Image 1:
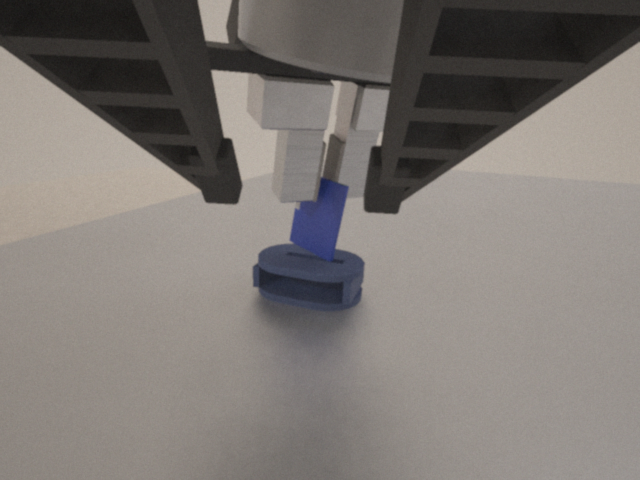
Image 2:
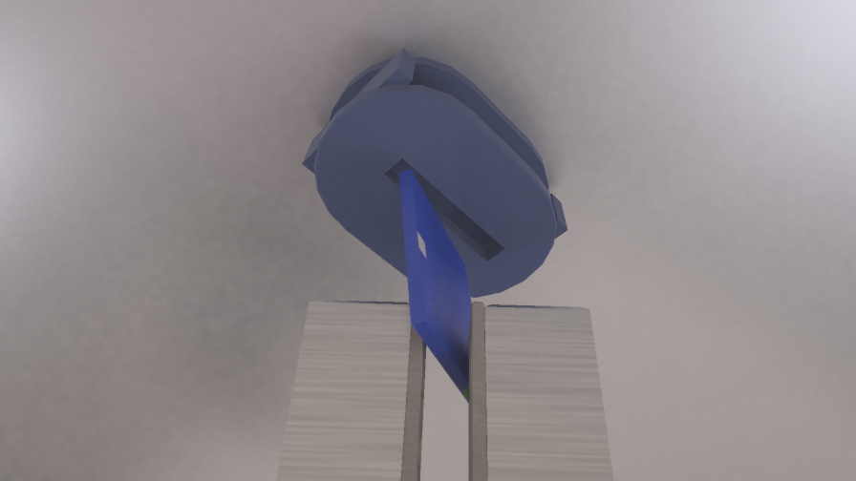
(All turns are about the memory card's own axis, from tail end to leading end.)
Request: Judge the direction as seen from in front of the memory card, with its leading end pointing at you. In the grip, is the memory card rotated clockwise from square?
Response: yes

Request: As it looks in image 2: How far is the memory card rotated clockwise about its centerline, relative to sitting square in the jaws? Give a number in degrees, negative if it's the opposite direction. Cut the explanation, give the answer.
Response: -23.1

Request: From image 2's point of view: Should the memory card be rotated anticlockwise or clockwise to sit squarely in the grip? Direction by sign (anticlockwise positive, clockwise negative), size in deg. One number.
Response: -23.1

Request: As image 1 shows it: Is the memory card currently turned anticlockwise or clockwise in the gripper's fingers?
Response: anticlockwise
